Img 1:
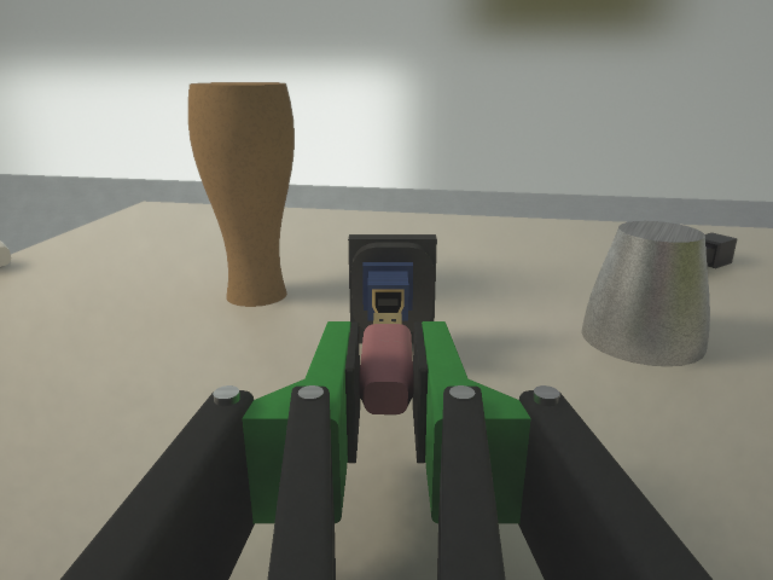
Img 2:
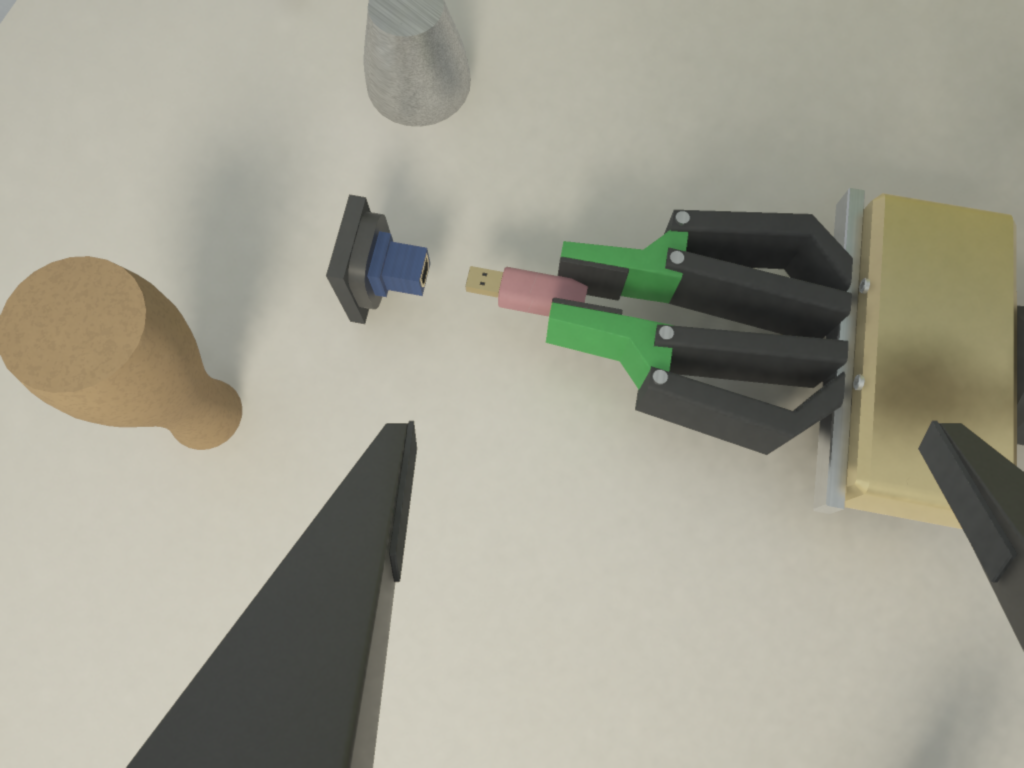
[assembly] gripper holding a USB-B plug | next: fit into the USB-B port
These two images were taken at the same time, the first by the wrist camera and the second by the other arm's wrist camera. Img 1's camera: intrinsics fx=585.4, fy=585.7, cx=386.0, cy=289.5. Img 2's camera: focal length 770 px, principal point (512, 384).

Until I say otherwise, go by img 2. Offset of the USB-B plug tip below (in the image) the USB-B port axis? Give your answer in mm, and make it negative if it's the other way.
0.2
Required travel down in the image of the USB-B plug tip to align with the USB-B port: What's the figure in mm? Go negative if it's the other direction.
-0.2
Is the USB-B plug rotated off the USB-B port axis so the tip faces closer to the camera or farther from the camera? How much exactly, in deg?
0°
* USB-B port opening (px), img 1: (388, 303)
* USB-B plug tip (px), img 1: (387, 323)
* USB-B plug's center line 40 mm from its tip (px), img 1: (386, 395)
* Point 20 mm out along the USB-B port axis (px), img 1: (388, 329)
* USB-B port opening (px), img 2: (424, 272)
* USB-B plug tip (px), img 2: (468, 280)
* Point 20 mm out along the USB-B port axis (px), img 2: (480, 282)
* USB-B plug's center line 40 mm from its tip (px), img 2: (580, 301)
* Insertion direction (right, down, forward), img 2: [-0.98, -0.18, 0.05]
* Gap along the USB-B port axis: 15.5 mm
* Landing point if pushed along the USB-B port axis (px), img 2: (424, 272)
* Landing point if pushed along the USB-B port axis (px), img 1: (387, 303)
